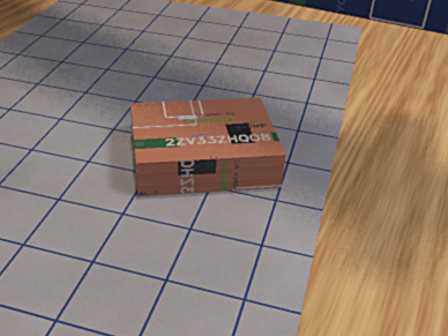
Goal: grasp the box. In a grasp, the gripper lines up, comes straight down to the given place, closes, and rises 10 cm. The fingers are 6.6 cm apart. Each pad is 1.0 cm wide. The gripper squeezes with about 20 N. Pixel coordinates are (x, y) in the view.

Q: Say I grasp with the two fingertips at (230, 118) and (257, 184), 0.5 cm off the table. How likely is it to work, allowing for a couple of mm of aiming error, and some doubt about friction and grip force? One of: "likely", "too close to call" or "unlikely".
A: likely
